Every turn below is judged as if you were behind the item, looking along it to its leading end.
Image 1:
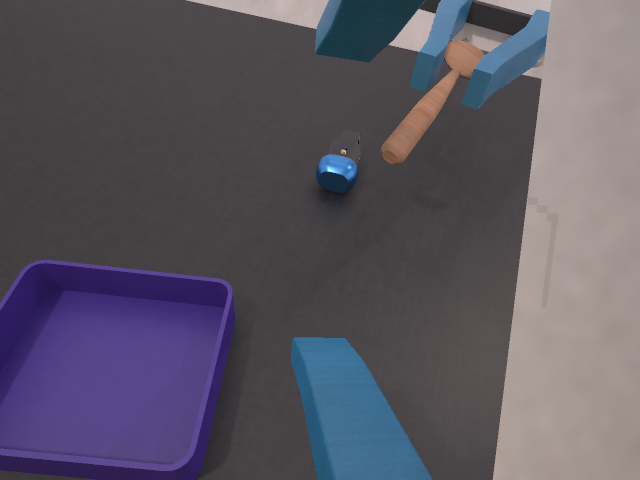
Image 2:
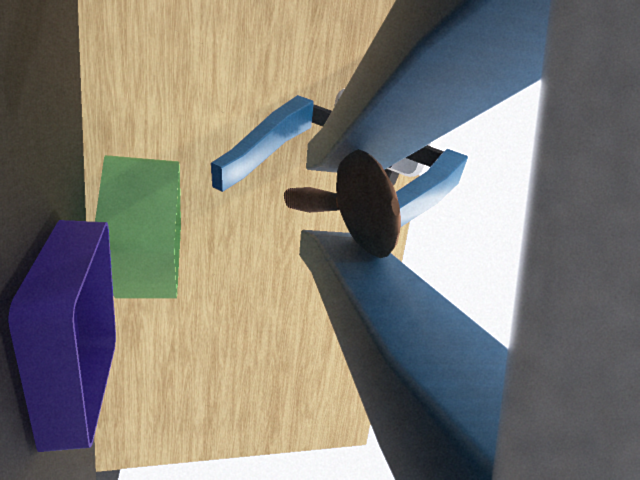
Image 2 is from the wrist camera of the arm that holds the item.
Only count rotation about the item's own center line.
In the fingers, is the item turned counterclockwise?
Yes

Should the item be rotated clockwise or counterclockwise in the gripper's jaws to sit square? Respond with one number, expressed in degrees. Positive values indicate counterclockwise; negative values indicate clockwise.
-18
